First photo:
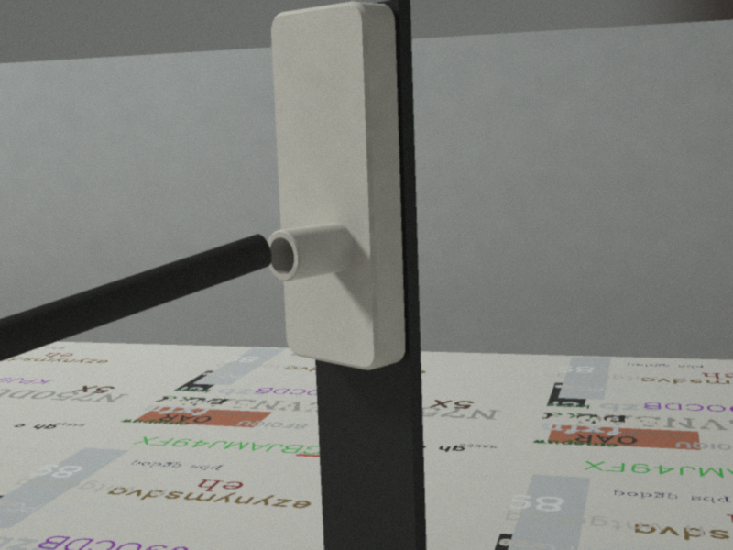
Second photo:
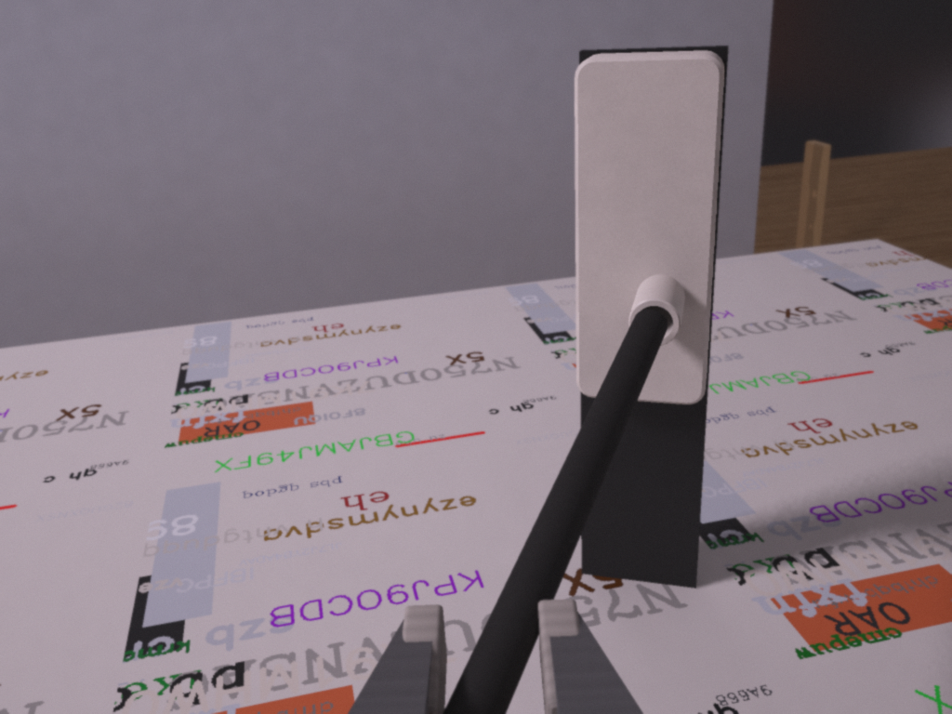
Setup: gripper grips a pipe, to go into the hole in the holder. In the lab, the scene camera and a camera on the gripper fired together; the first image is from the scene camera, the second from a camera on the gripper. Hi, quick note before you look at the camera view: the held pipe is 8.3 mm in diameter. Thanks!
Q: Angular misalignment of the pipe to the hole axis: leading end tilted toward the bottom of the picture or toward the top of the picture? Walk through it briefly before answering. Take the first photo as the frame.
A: Leading end at [261, 250]
50 mm back along its center line: [67, 317]
If it were straight, that would be at [74, 278]
The difference has a component of 37.2 px toward the bottom of the picture
At about 4.78 px/mm, that's 37.2 / 4.78 = 7.8 mm
Its back end leans asin(7.8 / 50) = 9° that way, so its leading end points toward the top of the picture
Answer: up
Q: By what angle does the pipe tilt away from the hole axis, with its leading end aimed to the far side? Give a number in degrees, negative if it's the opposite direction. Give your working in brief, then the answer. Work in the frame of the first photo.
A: If it were straight, the pipe would be seen about 51° from end-on
It's seen about 61° from end-on
Its back end leans 61 - 51 = 10° to the far side, so its leading end points to the near side
Answer: -10
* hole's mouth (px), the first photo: [281, 256]
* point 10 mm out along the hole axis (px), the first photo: [249, 261]
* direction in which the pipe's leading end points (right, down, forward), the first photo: [0.77, -0.30, 0.56]
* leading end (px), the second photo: [650, 324]
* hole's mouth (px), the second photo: [654, 323]
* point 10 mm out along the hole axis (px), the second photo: [650, 338]
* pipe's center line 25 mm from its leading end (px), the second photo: [623, 383]
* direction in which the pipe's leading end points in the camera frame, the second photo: [0.38, -0.54, 0.75]
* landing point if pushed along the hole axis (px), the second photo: [652, 315]
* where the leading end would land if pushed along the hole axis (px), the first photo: [280, 247]
